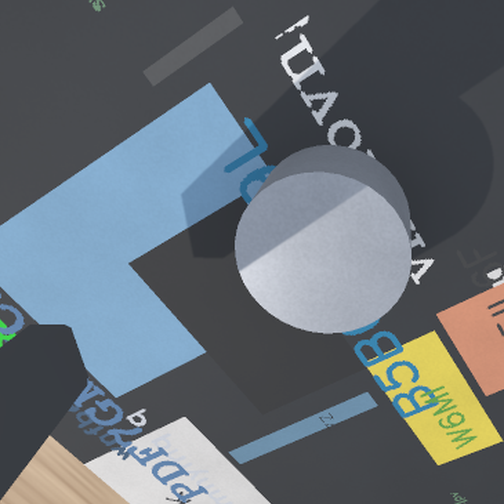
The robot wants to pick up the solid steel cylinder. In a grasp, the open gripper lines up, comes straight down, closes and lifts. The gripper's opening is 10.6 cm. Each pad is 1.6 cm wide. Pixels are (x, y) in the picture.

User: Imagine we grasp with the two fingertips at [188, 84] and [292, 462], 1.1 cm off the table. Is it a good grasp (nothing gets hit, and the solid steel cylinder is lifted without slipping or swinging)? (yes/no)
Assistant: no
